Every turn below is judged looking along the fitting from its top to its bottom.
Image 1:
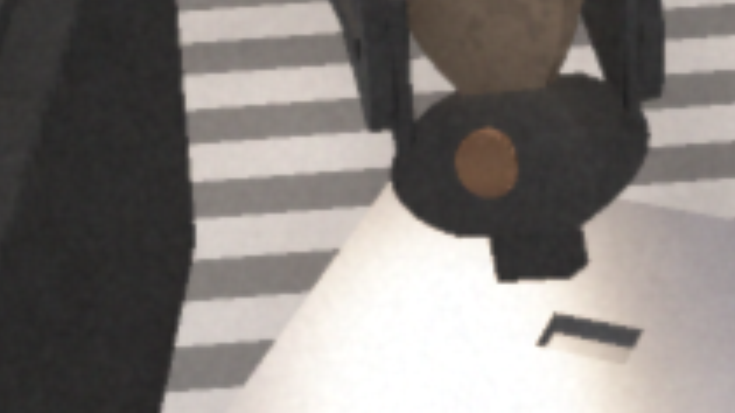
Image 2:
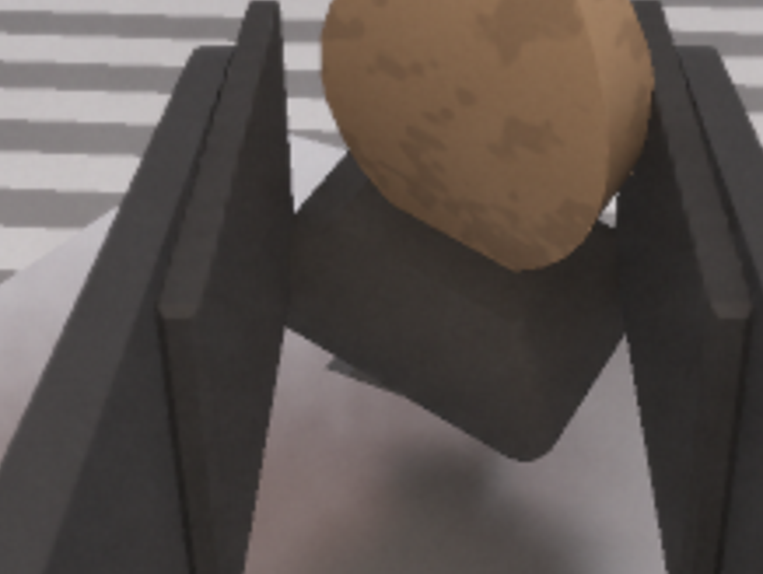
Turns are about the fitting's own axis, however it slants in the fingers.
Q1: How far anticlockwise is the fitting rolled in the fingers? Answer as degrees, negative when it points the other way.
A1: -31.3
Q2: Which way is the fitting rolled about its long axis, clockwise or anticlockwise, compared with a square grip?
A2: Clockwise
